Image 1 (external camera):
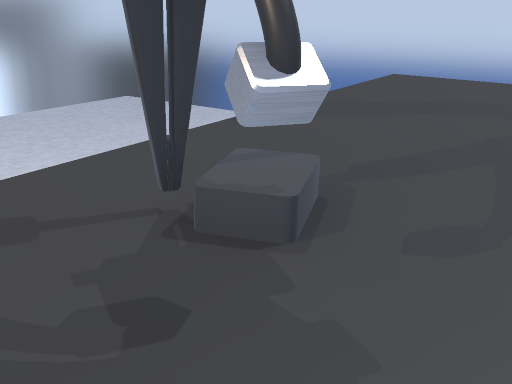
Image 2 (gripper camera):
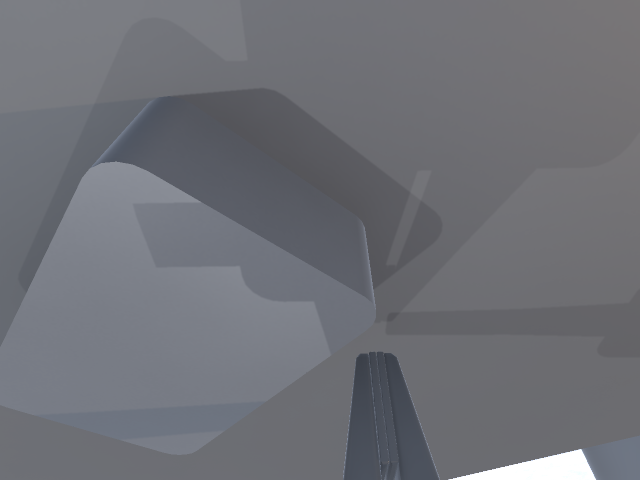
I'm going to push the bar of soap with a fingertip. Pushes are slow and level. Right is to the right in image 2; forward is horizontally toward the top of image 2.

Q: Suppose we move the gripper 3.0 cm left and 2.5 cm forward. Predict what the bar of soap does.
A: It slides, and turns counterclockwise by about 15° (seen from above).

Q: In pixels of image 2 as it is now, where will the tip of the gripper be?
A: [262, 304]

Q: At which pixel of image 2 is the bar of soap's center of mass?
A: [175, 314]
